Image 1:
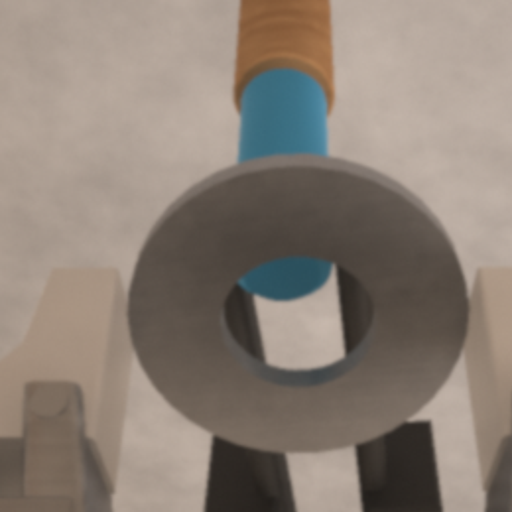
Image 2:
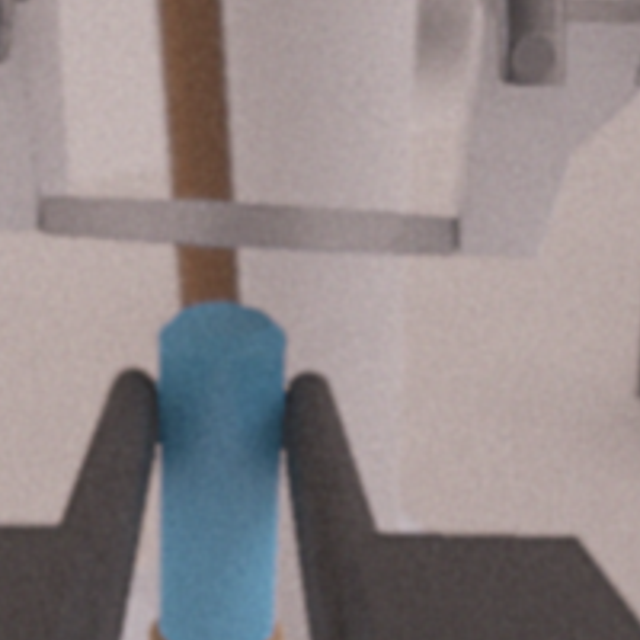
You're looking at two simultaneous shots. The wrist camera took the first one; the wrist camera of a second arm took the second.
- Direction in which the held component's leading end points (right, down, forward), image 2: [-0.05, 0.99, 0.16]
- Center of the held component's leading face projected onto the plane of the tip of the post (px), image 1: [298, 266]
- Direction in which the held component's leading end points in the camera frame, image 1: [-0.02, -0.56, 0.83]
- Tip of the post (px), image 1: [281, 275]
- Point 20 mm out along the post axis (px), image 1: [280, 375]
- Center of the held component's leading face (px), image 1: [298, 308]
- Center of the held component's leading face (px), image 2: [248, 245]
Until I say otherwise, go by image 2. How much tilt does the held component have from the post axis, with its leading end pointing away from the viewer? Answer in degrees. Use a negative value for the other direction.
-16
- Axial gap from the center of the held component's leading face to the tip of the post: 8.9 mm
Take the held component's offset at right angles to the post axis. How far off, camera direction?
1.8 mm too far from the camera.
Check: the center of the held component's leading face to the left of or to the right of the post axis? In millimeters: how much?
2.9 mm right
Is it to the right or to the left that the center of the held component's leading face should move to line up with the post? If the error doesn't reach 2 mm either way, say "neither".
Left
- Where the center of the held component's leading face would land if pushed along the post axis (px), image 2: [246, 314]
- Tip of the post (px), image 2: [222, 318]
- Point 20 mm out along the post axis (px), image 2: [226, 157]
